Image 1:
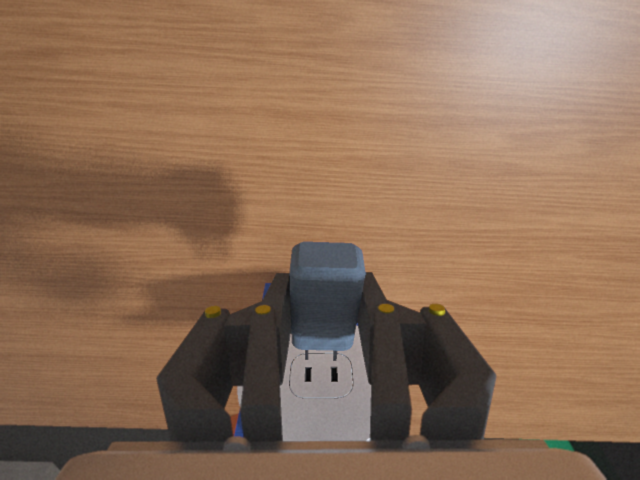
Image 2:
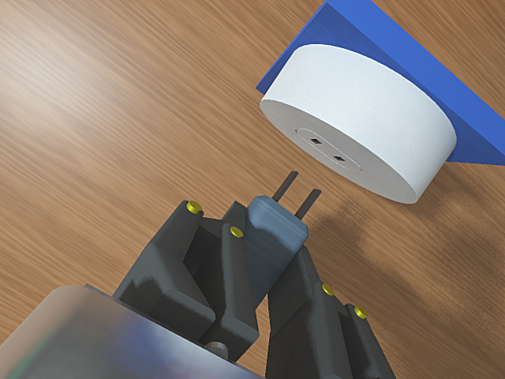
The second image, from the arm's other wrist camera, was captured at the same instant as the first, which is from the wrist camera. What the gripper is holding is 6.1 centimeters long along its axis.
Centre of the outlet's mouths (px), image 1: (321, 374)
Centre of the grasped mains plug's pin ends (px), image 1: (320, 354)
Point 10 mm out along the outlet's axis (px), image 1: (320, 361)
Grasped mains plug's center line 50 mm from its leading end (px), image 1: (326, 277)
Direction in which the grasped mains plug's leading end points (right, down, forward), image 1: [-0.04, 0.78, 0.63]
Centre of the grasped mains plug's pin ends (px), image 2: (306, 180)
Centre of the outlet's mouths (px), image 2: (327, 150)
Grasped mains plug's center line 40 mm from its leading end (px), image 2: (250, 257)
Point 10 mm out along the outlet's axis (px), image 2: (314, 169)
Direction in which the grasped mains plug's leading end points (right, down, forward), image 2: [0.59, -0.80, 0.05]
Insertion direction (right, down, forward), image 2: [0.56, -0.83, -0.04]
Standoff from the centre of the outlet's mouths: 15.6 mm
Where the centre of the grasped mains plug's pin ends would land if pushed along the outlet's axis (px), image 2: (327, 150)
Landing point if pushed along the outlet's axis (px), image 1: (321, 374)
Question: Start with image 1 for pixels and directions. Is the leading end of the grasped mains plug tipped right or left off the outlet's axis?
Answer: Left
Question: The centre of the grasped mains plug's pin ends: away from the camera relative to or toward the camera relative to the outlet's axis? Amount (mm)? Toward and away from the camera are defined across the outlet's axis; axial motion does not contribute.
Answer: Toward, 0.4 mm
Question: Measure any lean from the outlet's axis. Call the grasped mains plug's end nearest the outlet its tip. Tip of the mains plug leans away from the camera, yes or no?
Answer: Yes
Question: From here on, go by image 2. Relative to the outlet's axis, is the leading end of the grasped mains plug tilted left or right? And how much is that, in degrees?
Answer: Right, 2°
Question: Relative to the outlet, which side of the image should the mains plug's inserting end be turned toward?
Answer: Left
